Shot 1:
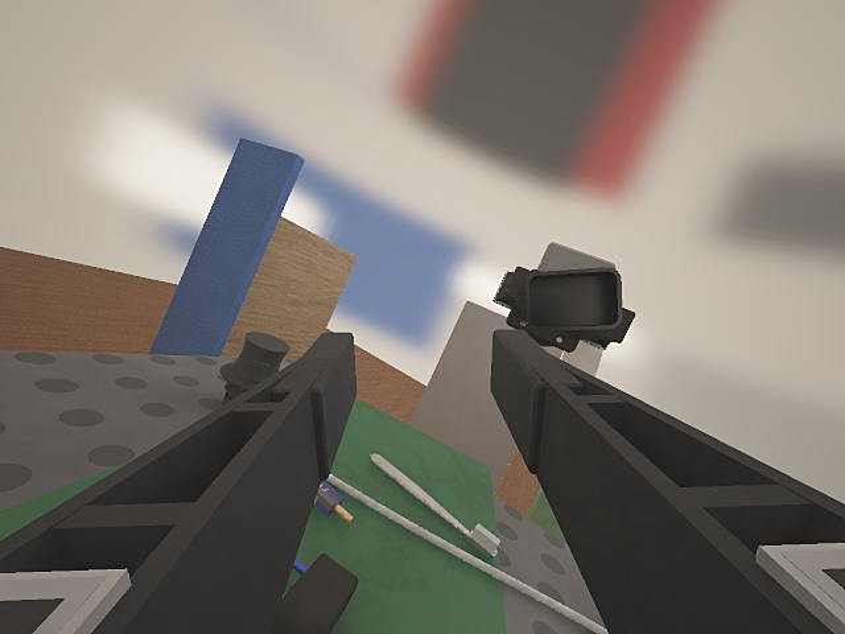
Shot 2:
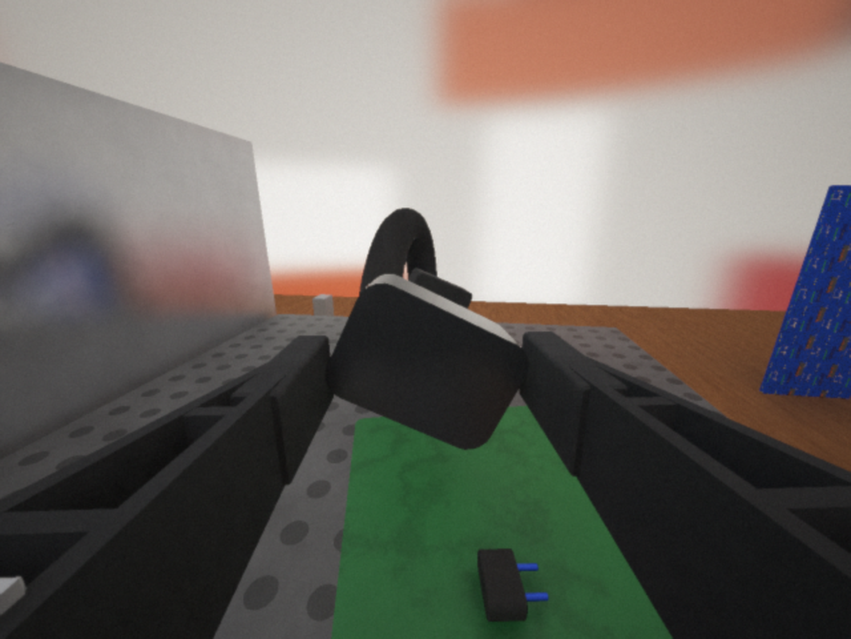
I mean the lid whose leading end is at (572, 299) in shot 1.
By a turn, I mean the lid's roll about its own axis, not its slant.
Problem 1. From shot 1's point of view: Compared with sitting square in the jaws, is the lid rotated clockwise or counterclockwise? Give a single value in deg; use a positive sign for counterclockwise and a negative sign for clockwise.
27
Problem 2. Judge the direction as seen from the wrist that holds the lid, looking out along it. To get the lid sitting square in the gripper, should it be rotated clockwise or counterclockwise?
Counterclockwise
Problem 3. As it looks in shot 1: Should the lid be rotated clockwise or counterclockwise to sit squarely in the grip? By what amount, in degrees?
27° clockwise
